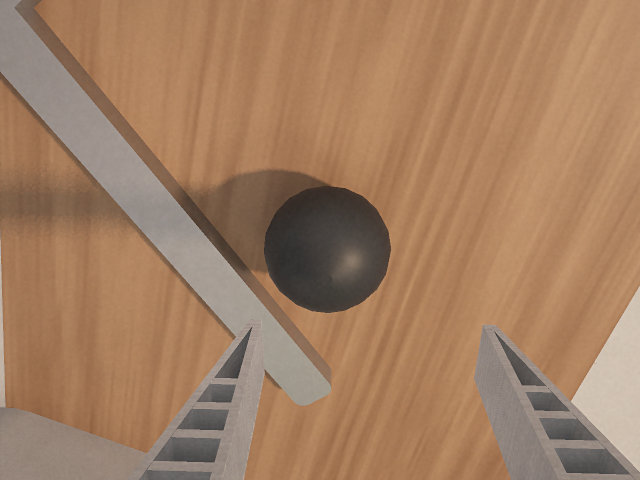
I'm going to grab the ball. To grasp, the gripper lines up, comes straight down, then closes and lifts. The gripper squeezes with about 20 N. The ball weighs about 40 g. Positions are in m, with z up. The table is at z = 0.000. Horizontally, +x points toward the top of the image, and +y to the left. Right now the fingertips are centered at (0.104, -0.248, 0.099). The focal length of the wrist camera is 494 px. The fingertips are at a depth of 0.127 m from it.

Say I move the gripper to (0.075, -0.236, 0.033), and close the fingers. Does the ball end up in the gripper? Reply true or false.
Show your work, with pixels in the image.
Open fingertips: (259, 306) and (394, 308)
Their height above the table: 0.033 m
Way in: clear.
The fingers overlap it by 0.013 m from their tips.
They meet a corner or a slope.
That's too steep for friction to hold.
Answer: false

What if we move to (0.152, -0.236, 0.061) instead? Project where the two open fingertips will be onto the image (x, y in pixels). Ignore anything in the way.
(229, 129) and (421, 131)

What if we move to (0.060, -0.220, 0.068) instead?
(200, 395) and (355, 399)
